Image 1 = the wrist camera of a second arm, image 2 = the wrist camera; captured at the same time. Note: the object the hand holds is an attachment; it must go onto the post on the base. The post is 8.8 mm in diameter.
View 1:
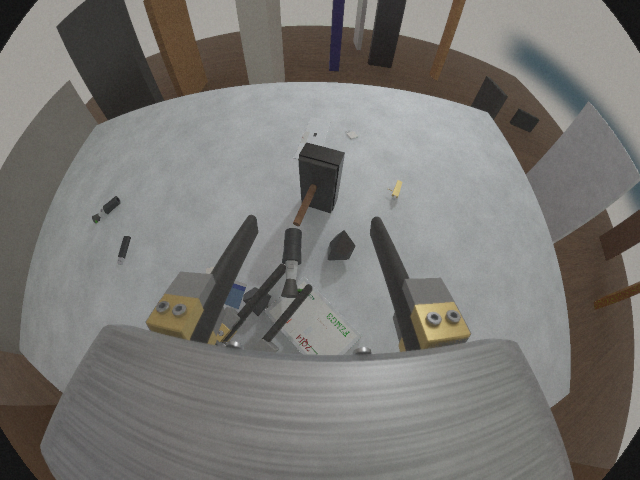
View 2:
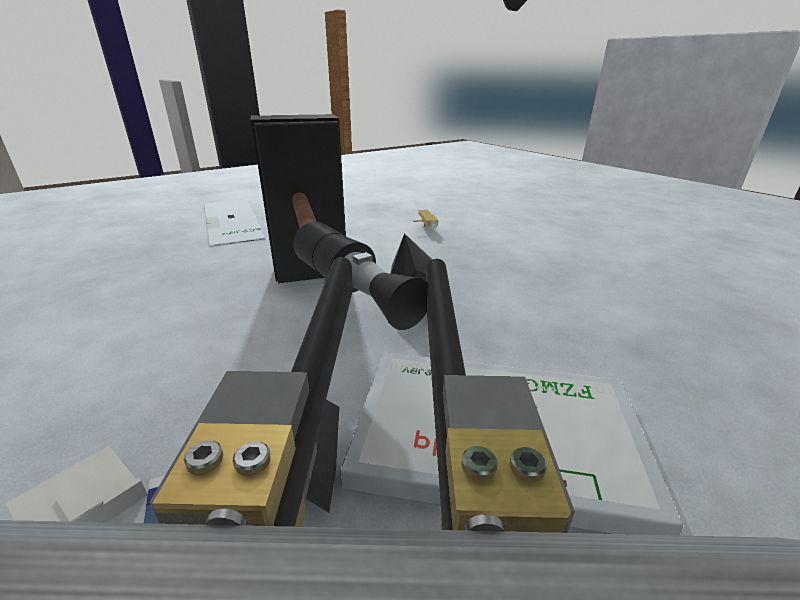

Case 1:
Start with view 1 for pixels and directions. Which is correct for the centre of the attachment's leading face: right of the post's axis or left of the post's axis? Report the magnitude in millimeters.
right, 0.4 mm
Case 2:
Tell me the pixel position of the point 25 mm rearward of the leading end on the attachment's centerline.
[292, 252]
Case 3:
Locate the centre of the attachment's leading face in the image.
[293, 231]
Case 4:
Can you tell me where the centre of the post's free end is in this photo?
[296, 224]
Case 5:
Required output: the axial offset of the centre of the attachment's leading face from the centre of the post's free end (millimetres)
9.1 mm
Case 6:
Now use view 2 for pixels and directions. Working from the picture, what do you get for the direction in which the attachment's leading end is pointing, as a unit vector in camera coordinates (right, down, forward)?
[-0.59, -0.39, 0.70]
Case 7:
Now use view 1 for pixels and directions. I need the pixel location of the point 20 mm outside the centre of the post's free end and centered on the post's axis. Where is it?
[289, 239]
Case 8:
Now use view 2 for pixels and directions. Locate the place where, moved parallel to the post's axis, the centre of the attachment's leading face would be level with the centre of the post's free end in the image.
[310, 235]
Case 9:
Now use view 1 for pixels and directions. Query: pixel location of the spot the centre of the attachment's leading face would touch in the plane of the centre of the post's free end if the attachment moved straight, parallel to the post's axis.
[296, 224]
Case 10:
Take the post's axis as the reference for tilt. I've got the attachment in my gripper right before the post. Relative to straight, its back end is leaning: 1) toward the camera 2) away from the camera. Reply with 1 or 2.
1
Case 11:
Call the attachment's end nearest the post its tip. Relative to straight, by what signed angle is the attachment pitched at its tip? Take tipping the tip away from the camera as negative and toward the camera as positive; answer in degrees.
-6°
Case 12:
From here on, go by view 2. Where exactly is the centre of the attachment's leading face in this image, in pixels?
[313, 241]
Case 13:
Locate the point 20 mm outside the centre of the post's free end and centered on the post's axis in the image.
[315, 247]
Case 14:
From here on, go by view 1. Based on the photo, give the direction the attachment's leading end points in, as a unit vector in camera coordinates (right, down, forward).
[0.00, -0.91, 0.42]
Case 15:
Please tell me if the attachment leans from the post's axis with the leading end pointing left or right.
left
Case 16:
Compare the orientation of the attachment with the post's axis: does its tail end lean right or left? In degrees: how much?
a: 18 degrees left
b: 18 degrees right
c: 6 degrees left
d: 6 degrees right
b
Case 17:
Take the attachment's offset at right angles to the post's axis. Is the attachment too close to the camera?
No.
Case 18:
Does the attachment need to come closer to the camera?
Yes.
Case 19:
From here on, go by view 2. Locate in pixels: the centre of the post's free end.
[310, 232]
